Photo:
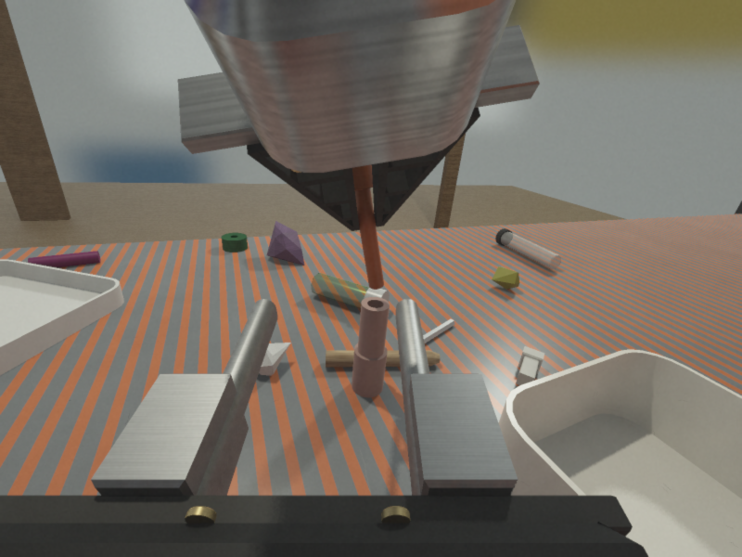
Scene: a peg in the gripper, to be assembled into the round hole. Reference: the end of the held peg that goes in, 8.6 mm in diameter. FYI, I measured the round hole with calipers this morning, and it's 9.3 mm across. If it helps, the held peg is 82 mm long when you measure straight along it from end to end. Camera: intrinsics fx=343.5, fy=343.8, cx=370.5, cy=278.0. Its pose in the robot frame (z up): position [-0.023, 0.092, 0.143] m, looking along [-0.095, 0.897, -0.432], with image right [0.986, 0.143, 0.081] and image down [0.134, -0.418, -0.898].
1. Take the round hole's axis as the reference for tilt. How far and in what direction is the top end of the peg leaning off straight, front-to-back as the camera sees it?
2° toward the camera
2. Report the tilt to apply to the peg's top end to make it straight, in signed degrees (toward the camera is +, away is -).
-2°
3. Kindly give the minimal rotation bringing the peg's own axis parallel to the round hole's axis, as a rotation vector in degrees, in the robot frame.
[-3, 13, 0]
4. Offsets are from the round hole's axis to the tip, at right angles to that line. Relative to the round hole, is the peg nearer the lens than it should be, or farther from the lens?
Farther
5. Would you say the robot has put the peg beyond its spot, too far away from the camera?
Yes
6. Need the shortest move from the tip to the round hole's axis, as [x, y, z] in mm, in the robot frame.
[0.4, -2.4, 0.0]
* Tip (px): (376, 286)
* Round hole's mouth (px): (375, 303)
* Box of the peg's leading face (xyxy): [370, 283, 382, 289]
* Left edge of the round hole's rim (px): (367, 302)
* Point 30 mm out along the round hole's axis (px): (380, 254)
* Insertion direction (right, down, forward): [-0.08, 0.90, 0.43]
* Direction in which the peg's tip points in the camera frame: [0.14, 0.88, 0.45]
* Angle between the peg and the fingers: 51 degrees
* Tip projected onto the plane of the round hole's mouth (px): (375, 301)
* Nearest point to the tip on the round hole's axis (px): (377, 288)
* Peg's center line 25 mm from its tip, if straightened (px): (381, 244)
